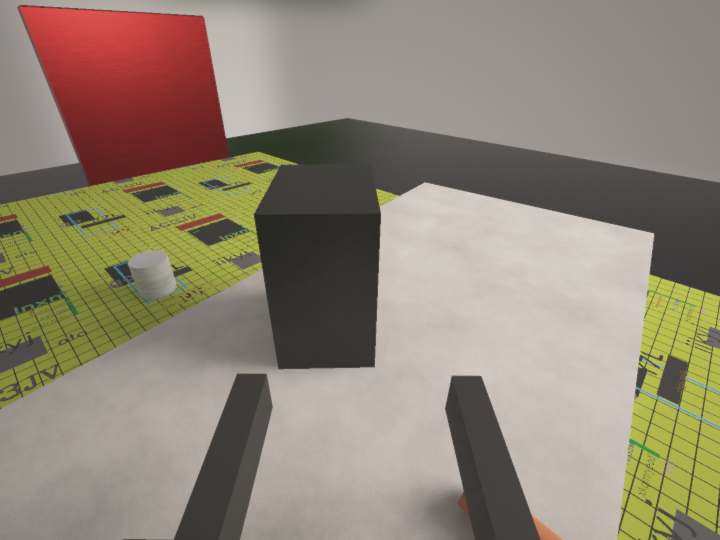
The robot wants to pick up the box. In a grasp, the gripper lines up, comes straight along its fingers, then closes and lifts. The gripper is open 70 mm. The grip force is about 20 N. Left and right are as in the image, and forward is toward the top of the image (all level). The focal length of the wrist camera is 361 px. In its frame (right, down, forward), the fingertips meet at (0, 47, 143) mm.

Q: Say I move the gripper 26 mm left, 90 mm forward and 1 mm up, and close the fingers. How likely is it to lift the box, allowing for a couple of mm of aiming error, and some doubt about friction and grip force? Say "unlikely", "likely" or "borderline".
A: borderline
